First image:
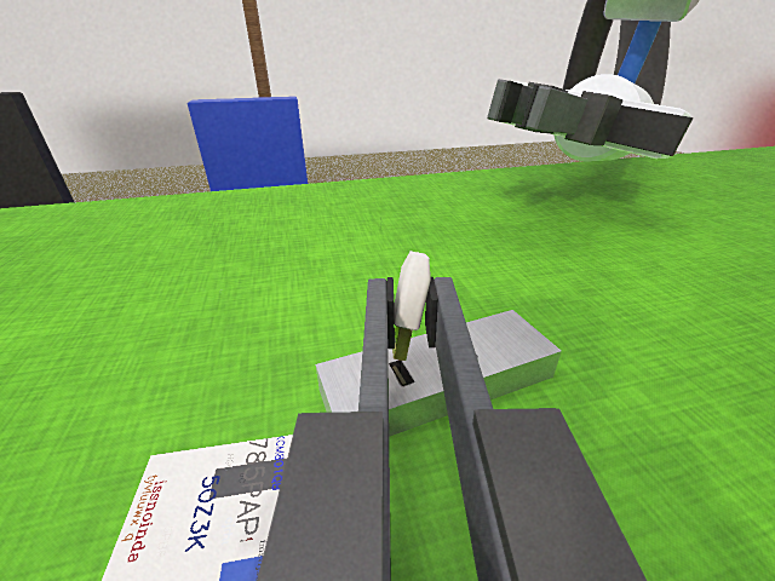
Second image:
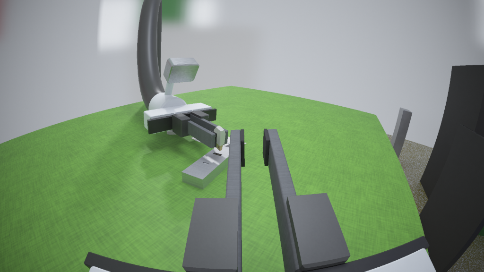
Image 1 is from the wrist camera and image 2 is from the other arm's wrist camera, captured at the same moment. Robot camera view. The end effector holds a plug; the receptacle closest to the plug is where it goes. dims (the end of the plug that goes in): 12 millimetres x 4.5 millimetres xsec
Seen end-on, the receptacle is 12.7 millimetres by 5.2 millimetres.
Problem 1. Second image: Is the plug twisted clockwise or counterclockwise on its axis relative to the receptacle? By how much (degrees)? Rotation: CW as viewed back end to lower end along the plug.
clockwise, 22 degrees
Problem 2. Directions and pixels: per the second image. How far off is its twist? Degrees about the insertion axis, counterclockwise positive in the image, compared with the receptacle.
-22
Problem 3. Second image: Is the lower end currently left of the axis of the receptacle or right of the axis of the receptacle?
right
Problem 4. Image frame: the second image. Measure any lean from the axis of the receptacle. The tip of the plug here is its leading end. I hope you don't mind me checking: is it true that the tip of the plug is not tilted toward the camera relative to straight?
Yes
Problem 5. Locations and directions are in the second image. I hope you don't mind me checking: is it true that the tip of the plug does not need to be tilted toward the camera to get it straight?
No
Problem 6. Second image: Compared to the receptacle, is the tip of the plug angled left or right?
Left.
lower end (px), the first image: [398, 353]
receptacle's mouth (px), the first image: [401, 372]
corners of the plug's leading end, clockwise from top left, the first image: [391, 345], [403, 347], [406, 361], [393, 359]
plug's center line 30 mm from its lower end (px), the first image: [415, 271]
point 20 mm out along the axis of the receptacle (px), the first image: [402, 330]
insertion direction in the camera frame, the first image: [0.01, 0.84, 0.54]
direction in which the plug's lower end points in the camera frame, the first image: [-0.19, 0.95, 0.24]
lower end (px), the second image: [218, 147]
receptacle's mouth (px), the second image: [217, 154]
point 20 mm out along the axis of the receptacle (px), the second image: [217, 141]
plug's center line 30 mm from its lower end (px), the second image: [219, 131]
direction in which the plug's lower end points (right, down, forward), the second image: [-0.15, 0.72, 0.67]
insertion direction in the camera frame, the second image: [-0.07, 0.93, 0.37]
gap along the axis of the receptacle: 9.4 mm
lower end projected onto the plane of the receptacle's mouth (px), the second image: [218, 154]
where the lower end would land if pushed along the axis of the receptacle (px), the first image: [398, 372]
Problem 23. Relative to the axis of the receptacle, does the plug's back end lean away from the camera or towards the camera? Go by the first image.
away
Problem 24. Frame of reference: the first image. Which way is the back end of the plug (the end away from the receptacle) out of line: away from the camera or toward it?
Away from the camera
